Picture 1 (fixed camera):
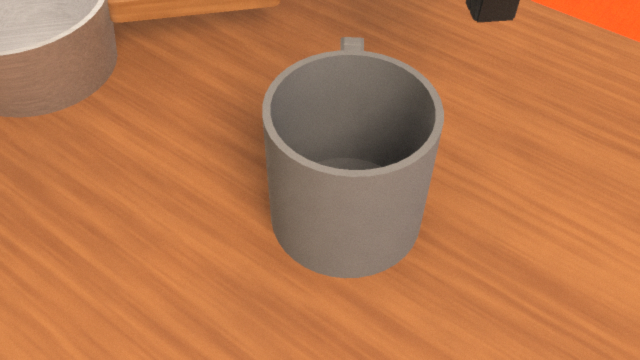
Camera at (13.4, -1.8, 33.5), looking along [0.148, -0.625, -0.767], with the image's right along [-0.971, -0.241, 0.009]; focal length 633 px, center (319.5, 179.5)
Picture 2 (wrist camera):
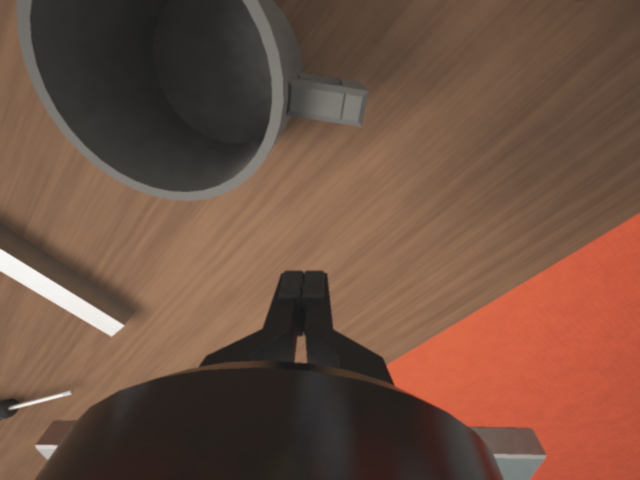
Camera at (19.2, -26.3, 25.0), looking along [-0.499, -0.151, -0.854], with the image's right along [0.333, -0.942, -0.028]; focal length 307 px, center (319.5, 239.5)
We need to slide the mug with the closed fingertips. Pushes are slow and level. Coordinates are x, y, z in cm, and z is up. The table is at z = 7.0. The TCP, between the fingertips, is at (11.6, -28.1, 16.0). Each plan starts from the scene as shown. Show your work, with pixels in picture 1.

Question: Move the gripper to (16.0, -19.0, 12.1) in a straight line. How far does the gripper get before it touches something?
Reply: Path of the gripper's tip: (489, 10) to (351, 190)
Height above the table: 9.0 cm to 5.1 cm
After 4.0 cm, a finger hits the mug at (425, 85).
Answer: About 4.0 cm

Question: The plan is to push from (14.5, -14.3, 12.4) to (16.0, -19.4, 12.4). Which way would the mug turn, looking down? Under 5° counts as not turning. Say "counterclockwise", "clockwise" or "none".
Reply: Center of mass: (348, 165)
Path: (365, 286) to (354, 179)
The line of the push goes through the center of mass.
That leaves almost no lever to turn it.
Answer: none
